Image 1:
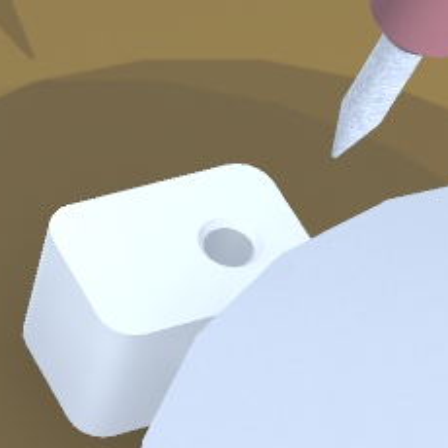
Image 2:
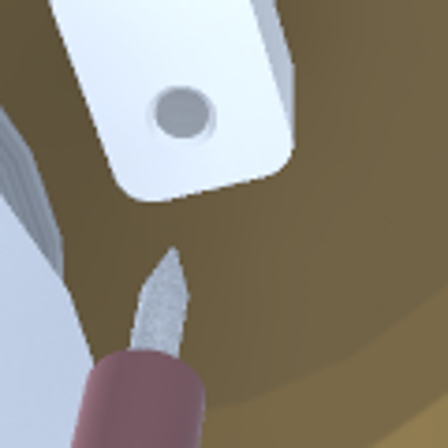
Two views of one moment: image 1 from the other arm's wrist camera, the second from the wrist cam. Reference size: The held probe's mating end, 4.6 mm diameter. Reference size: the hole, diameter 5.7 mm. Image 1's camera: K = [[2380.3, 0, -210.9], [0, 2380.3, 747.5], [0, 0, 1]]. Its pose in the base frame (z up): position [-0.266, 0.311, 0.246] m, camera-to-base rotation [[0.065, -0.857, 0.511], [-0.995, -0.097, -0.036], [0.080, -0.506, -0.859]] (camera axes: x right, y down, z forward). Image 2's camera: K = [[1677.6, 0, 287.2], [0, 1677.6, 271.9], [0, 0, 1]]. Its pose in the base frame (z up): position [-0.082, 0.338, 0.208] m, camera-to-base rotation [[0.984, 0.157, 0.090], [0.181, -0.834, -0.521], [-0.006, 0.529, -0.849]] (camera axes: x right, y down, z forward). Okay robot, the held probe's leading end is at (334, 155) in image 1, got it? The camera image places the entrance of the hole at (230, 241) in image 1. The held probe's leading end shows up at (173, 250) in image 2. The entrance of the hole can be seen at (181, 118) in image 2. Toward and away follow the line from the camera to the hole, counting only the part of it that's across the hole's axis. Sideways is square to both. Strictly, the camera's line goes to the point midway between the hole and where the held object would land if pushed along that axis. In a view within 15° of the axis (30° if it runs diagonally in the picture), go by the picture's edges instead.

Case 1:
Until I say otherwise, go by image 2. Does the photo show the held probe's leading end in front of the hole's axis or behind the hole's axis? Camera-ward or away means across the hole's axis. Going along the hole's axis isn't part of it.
Behind
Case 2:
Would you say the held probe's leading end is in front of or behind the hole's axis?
Behind
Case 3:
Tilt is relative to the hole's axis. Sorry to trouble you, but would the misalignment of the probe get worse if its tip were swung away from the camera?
No
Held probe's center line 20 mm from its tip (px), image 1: (417, 20)
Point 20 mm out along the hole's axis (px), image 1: (276, 109)
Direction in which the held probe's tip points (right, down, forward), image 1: [-0.22, 0.45, 0.86]
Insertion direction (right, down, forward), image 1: [-0.08, 0.51, 0.86]
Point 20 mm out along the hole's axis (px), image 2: (168, 213)
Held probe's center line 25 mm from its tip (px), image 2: (139, 426)
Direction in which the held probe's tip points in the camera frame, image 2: [0.07, -0.63, 0.77]
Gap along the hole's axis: 13.4 mm
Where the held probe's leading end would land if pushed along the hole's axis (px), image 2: (181, 185)
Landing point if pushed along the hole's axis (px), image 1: (301, 241)
